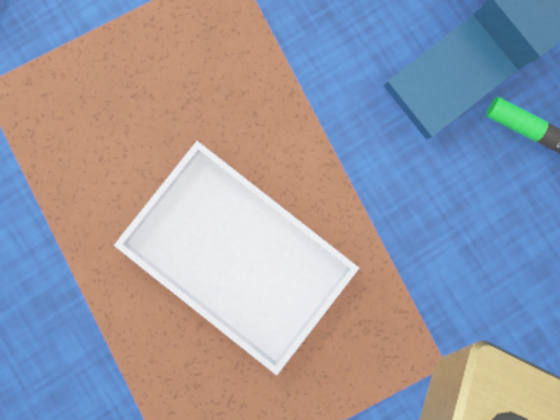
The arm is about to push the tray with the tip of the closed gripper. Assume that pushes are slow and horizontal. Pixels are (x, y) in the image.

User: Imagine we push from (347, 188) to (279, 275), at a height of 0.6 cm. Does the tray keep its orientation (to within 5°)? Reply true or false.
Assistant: false
